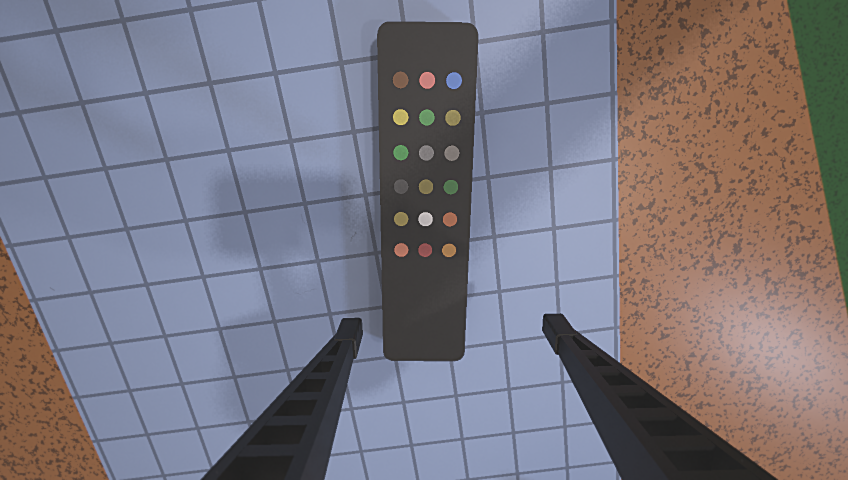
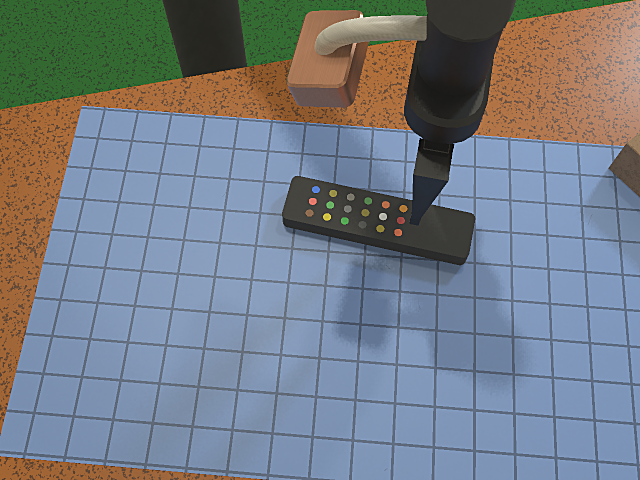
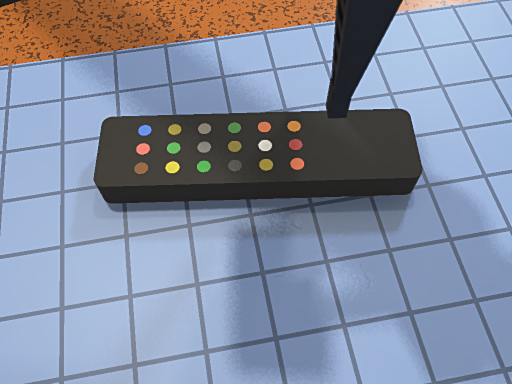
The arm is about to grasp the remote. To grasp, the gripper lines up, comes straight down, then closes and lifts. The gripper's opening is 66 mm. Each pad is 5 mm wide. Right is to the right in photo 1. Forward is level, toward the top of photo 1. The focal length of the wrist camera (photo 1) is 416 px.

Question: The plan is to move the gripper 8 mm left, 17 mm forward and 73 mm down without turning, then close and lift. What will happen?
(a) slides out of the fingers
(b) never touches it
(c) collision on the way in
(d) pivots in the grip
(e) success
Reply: e

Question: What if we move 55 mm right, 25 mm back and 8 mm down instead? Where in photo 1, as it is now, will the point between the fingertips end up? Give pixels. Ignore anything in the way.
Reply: (587, 370)

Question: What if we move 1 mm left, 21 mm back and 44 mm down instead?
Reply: (443, 319)
